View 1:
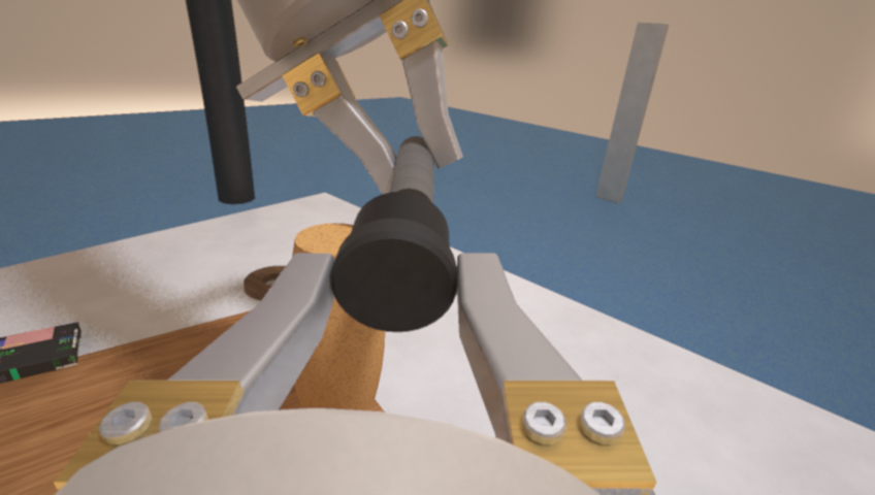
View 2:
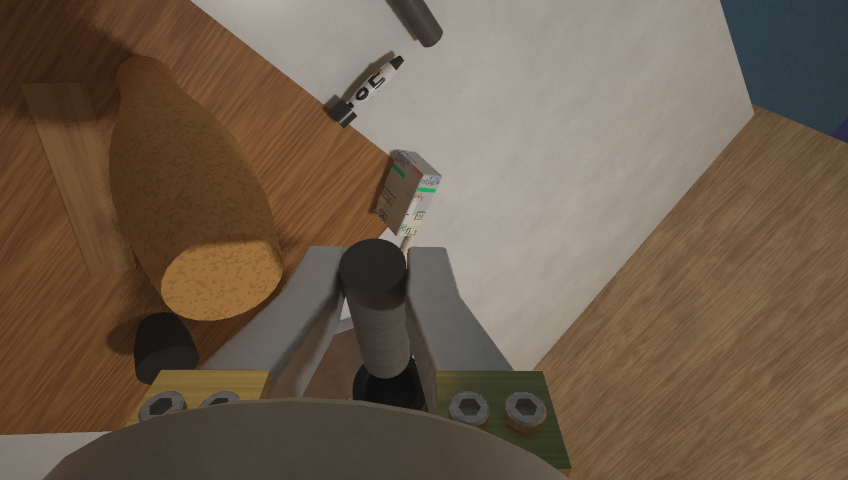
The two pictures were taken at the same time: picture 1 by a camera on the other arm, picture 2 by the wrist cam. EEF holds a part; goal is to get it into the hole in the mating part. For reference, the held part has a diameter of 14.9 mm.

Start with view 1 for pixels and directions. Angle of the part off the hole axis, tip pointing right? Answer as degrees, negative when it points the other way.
0
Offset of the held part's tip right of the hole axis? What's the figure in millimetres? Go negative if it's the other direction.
2
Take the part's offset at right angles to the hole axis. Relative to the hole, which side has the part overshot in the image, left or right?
Right
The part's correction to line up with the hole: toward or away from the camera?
Toward
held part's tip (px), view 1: [409, 209]
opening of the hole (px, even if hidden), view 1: [401, 235]
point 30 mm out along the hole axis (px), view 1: [407, 188]
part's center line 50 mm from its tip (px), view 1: [416, 154]
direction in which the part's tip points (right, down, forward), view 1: [0.00, 0.53, -0.85]
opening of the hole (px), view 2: [390, 387]
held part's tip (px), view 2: [386, 355]
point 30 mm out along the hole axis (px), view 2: [385, 352]
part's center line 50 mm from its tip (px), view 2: [372, 265]
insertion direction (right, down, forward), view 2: [-0.02, 0.61, 0.79]
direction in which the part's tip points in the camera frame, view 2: [-0.01, 0.61, 0.79]
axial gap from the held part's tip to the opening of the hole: 21 mm
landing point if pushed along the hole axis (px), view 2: [389, 378]
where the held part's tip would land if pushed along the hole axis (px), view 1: [405, 244]
